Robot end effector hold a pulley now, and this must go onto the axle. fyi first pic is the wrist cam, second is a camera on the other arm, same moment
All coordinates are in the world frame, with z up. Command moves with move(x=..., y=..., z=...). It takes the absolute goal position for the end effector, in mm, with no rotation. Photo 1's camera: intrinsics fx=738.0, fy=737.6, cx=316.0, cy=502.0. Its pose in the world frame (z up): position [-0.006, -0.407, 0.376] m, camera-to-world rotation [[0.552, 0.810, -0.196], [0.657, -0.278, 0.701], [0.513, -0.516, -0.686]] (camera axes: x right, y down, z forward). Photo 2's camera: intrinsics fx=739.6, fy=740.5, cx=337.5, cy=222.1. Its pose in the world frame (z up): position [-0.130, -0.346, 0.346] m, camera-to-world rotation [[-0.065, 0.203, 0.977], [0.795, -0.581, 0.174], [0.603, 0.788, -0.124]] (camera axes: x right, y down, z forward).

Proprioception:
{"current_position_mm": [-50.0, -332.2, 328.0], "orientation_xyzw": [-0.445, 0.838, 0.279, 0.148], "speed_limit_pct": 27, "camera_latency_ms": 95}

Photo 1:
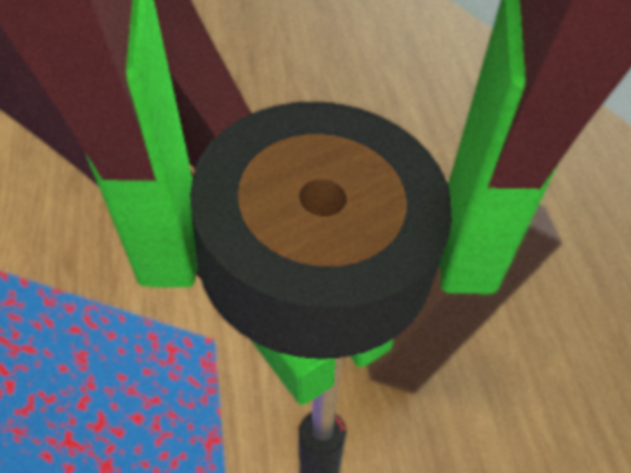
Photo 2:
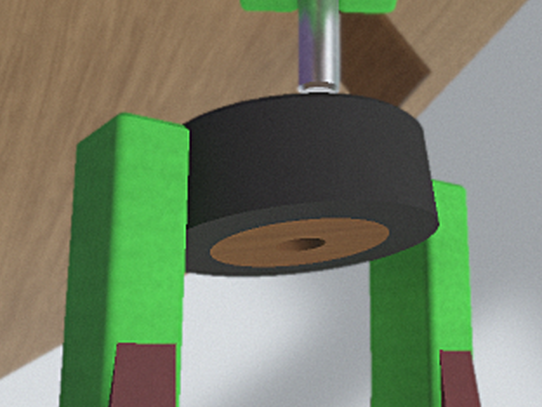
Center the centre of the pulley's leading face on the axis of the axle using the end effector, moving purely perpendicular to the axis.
move(x=-50.2, y=-329.6, z=330.0)
